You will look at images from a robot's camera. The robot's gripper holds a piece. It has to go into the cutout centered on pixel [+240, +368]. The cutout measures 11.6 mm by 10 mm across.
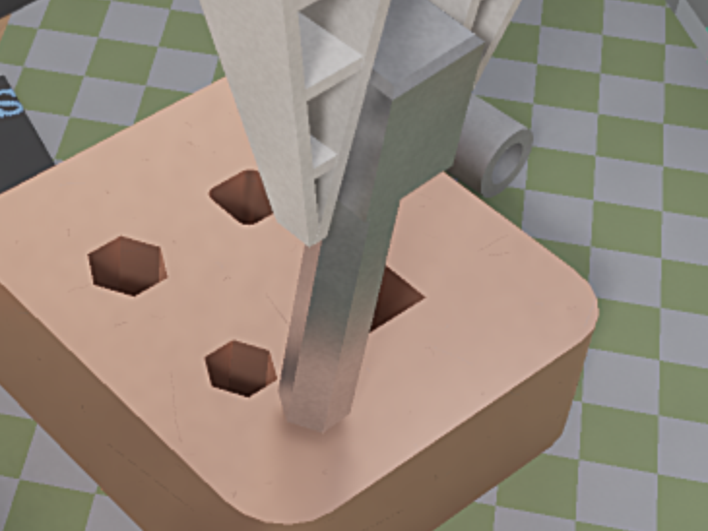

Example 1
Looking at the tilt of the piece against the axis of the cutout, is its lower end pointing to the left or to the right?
Left

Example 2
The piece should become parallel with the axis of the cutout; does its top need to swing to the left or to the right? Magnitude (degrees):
2° left

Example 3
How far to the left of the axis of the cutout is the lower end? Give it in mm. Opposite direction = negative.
-11.2

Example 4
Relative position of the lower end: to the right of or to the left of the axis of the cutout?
Right

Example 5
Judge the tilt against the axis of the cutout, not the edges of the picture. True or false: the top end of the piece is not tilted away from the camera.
True

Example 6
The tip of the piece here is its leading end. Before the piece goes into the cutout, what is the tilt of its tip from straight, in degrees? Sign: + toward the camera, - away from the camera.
-4°

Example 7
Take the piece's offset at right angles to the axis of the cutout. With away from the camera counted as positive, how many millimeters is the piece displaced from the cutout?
-6.2 mm

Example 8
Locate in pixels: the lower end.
(313, 402)

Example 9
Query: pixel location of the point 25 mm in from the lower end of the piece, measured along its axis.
(336, 295)

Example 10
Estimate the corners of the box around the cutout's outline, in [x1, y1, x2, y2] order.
[204, 340, 276, 396]

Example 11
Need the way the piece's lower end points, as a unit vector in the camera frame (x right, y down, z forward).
[-0.02, 0.65, 0.76]

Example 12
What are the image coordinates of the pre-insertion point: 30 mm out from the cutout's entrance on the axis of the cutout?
(255, 225)

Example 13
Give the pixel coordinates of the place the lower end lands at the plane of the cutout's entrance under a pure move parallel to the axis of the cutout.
(312, 410)

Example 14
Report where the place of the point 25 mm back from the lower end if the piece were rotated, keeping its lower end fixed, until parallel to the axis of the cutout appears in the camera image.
(331, 283)

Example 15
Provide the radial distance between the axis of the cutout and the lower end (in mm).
12.8
